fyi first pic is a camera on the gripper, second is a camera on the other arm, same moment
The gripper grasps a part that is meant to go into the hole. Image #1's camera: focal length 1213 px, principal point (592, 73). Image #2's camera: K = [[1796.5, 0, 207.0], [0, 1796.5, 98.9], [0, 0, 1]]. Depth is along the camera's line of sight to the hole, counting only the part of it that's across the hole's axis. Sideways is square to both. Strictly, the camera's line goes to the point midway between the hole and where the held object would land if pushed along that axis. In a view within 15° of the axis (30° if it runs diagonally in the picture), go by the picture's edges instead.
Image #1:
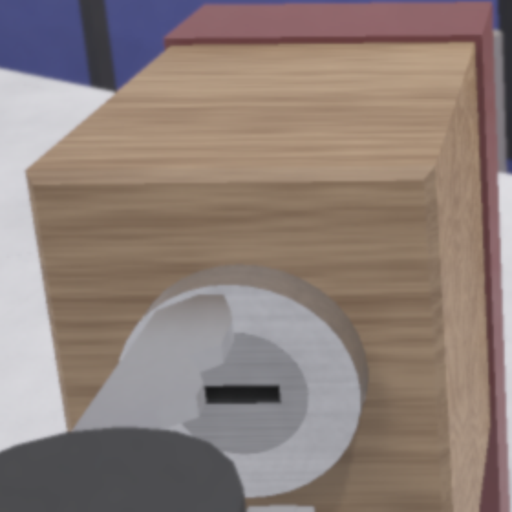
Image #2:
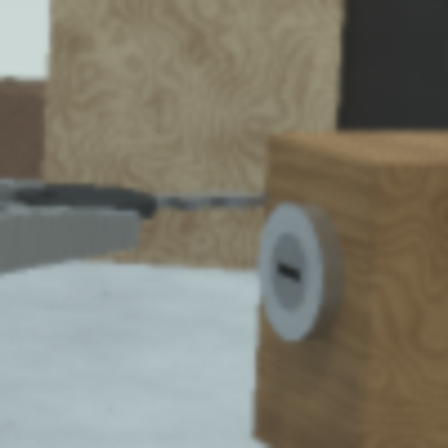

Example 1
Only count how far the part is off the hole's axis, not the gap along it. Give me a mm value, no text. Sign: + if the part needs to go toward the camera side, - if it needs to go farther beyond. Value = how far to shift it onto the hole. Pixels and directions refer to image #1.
-11.9

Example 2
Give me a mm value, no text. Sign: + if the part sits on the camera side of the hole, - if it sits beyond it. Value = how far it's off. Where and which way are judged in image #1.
11.9

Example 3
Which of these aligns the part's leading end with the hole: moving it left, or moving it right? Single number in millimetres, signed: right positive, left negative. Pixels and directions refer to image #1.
+6.6

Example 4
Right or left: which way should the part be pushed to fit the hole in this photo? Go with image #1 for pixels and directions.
It should be pushed to the right.
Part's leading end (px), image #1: (211, 303)
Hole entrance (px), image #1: (239, 394)
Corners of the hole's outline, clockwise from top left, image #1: (196, 385), (279, 384), (281, 403), (198, 404)
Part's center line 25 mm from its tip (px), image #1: (113, 463)
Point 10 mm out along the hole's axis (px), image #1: (210, 452)
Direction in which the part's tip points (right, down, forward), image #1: [0.00, -0.30, 0.95]
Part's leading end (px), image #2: (264, 199)
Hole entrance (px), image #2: (288, 272)
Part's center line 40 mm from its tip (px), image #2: (55, 203)
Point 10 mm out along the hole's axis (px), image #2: (239, 274)
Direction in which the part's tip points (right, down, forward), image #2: [0.91, 0.00, 0.43]
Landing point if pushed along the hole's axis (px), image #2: (293, 198)
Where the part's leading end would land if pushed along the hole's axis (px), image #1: (229, 274)
